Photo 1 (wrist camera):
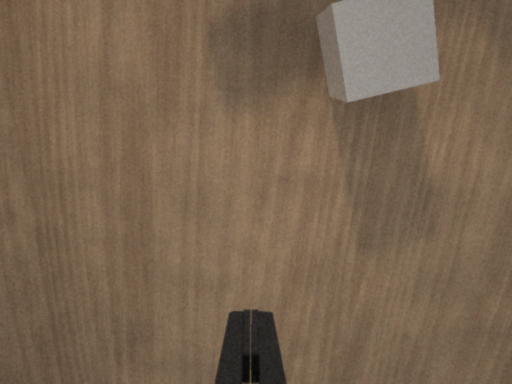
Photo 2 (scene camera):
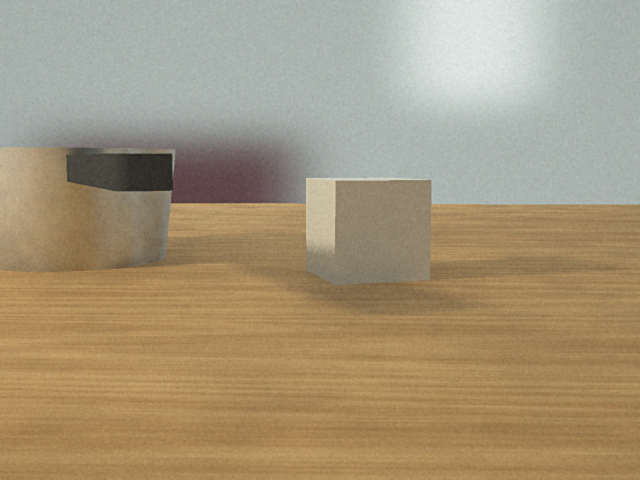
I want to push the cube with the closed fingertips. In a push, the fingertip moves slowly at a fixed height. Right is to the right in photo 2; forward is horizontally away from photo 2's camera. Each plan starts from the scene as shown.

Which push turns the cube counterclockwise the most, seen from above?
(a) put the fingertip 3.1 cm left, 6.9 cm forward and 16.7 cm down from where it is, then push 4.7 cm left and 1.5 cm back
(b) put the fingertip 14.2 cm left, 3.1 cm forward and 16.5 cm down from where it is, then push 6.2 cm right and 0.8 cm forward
(b)

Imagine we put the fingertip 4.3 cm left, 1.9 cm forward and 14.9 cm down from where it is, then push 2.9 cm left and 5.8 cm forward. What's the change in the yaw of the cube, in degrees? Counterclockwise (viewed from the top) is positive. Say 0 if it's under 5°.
43

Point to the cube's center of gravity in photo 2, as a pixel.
(365, 227)
